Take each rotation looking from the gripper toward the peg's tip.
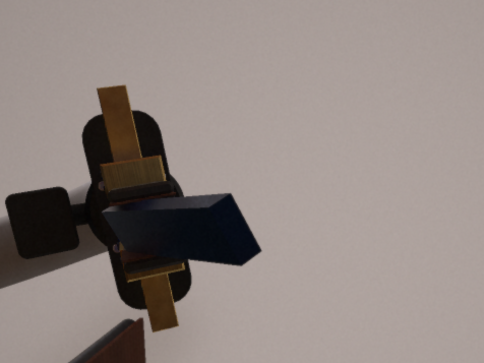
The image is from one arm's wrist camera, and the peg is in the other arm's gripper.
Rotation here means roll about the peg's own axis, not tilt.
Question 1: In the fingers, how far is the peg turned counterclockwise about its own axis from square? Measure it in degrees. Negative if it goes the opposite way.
-19
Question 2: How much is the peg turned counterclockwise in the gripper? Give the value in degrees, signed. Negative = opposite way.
-19
